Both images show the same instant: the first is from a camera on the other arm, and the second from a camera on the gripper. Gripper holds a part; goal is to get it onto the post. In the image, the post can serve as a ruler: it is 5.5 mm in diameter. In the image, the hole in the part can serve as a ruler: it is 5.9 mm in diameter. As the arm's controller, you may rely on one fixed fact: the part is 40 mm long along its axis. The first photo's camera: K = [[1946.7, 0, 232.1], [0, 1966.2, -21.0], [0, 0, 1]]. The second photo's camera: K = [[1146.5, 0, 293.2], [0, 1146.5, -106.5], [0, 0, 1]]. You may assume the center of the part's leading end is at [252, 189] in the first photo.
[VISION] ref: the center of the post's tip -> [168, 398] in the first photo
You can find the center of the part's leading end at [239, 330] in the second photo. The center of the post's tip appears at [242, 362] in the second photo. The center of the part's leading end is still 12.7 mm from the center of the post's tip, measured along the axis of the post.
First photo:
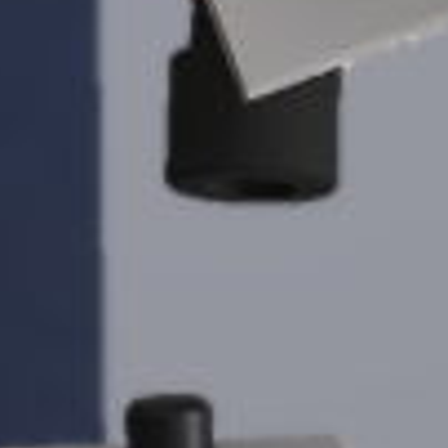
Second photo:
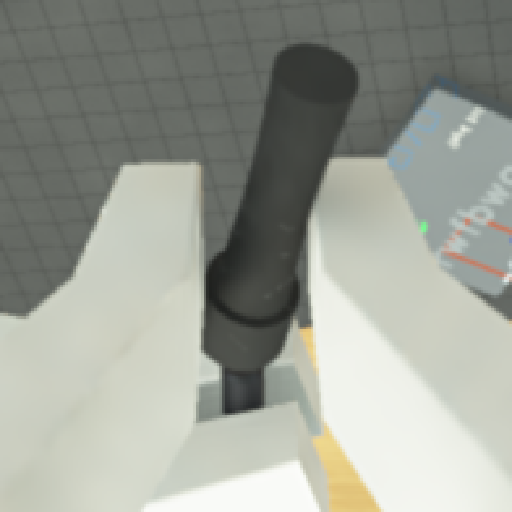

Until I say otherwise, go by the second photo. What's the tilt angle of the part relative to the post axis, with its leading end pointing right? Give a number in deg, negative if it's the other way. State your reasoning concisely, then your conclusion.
Leading end at [239, 330]
30 mm back along its center line: [294, 147]
If it were straight, that would be at [233, 129]
The difference has a component of 60.3 px right
At about 9.77 px/mm, that's 60.3 / 9.77 = 6.2 mm
Its back end leans asin(6.2 / 30) = 12° that way, so its leading end points left
Answer: -12
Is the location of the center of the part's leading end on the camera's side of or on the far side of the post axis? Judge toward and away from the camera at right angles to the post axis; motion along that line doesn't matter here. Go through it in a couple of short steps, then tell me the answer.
The second photo: leading end at [239, 330], post at [242, 362]
The first photo: leading end at [252, 189], post at [168, 398]
Let g be the gap along the axis, d the offset away from the second photo's camera, and s the offset to the right in the second photo
s ≈ -0.3 mm
In the second photo it looks 3.5 mm out along the axis: 0.63 g + 0.78 d = 3.5
In the first photo it looks 12.5 mm out along the axis: 0.99 g + 0.12 s = 12.5
Solving: g = 12.7 mm, d = -5.7 mm
Answer: Camera's side
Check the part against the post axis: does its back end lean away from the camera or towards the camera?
Towards
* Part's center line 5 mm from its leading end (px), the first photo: [253, 110]
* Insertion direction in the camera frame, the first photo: [0.04, 1.00, -0.09]
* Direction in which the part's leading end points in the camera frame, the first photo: [-0.03, 0.96, -0.29]
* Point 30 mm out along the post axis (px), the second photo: [237, 182]
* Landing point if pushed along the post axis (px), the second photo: [241, 402]
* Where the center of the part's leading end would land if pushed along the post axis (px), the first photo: [259, 395]
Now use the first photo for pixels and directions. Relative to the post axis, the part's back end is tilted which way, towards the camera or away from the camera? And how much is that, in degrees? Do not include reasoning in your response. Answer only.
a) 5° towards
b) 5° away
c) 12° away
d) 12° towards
c
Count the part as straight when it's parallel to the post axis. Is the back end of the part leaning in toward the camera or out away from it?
away
